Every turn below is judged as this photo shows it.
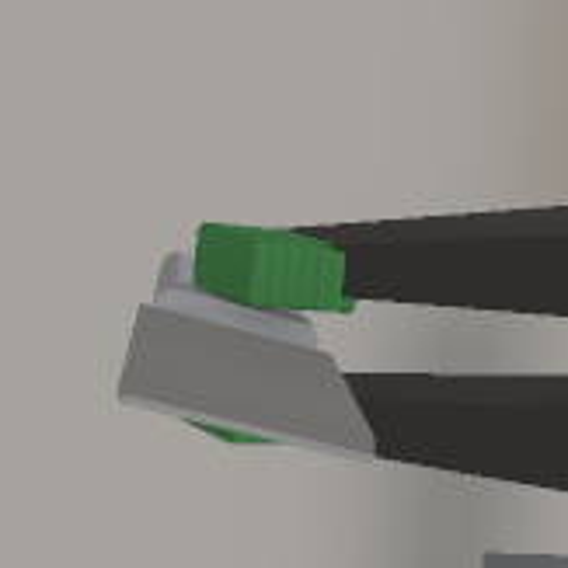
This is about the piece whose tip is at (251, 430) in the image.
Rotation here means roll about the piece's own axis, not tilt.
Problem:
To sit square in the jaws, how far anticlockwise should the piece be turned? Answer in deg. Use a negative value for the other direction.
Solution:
9
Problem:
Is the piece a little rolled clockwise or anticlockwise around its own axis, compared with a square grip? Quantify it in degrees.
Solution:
Clockwise, 9°
